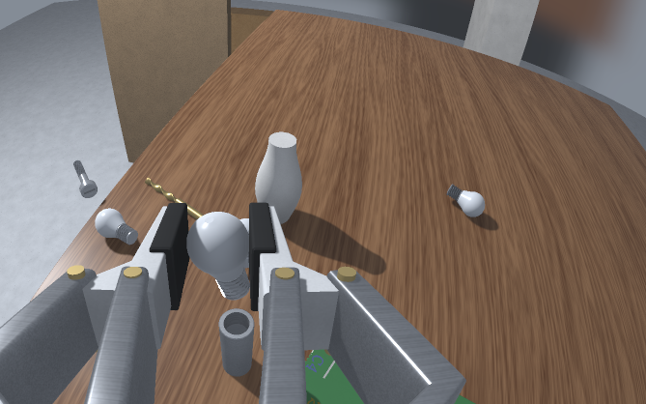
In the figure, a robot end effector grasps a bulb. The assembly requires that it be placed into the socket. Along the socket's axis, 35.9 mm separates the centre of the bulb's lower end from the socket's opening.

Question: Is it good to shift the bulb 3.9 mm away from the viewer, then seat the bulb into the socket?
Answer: Not yet. Tilt the bulb's upper end 14° to the right and 6° toward the viewer, pivoting on its leading end. Then make that move, and push it straight in.
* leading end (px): [236, 288]
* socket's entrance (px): [236, 323]
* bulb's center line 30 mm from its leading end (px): [214, 234]
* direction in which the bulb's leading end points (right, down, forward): [0.24, 0.73, 0.64]
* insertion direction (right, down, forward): [0.00, 0.68, 0.73]
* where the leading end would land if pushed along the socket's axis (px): [236, 330]
